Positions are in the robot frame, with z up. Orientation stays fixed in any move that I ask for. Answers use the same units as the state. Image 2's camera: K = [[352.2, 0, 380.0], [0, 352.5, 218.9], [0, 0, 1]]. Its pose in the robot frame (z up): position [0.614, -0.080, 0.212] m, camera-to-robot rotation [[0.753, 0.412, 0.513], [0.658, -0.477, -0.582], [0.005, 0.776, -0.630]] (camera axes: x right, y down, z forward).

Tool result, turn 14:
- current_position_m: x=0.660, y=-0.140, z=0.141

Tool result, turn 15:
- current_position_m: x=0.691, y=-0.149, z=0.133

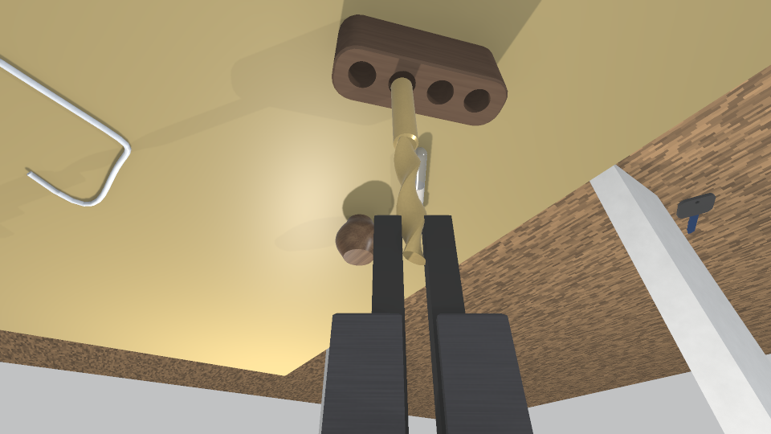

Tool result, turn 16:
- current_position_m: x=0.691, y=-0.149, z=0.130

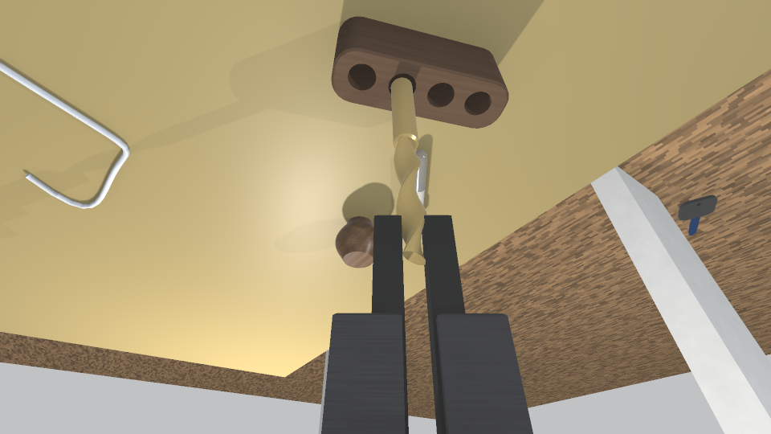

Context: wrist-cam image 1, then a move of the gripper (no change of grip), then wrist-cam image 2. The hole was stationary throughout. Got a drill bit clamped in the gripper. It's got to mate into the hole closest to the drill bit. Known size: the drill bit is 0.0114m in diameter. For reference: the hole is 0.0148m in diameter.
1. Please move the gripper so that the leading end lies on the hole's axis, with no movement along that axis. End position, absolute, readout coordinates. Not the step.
x=0.691, y=-0.149, z=0.130
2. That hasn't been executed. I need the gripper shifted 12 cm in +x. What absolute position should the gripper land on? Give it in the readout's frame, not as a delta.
x=0.811, y=-0.149, z=0.130
